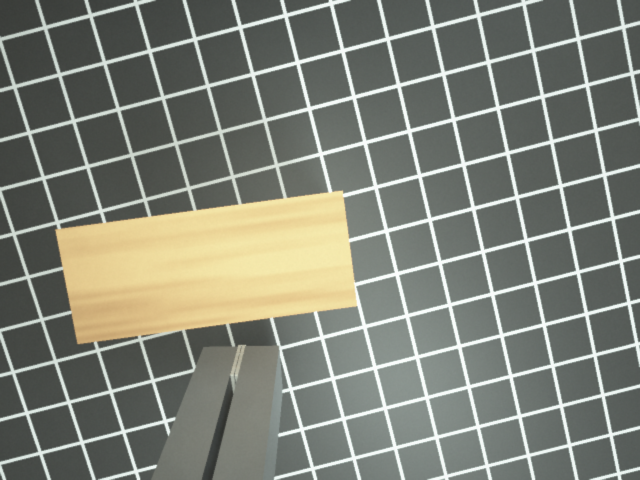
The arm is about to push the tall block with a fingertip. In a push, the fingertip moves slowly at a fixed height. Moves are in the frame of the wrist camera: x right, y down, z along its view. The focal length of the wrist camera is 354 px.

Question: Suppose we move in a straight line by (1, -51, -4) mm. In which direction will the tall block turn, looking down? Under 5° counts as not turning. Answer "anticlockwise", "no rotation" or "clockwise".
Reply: clockwise
